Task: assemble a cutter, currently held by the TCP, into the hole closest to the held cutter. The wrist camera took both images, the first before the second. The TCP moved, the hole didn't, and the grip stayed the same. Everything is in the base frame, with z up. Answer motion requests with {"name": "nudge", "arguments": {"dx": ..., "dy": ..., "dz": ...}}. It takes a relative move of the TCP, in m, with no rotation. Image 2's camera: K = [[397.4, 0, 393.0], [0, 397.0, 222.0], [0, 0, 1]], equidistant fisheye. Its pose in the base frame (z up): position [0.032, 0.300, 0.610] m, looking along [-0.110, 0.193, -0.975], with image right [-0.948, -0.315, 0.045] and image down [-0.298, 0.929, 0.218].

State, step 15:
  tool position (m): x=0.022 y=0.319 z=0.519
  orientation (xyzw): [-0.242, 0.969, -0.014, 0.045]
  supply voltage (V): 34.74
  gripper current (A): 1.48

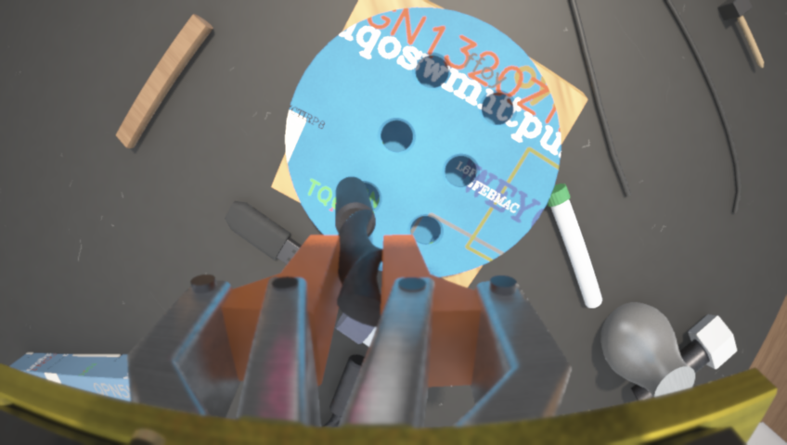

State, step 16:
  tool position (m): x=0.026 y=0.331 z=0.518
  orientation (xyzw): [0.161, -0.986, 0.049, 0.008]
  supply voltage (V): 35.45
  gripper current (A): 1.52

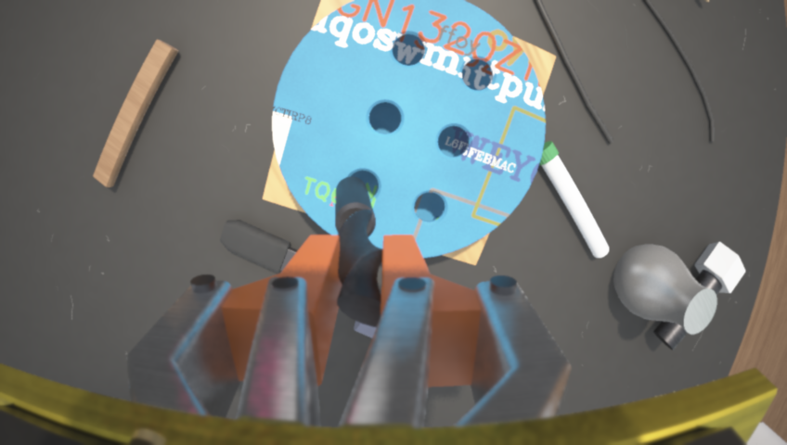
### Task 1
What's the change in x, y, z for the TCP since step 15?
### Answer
x=0.004 y=0.012 z=-0.001
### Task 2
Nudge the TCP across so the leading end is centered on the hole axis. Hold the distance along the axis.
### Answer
{"name": "nudge", "arguments": {"dx": -0.004, "dy": -0.003, "dz": 0.000}}
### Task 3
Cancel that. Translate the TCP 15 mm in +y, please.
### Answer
{"name": "nudge", "arguments": {"dx": 0.000, "dy": 0.015, "dz": 0.000}}
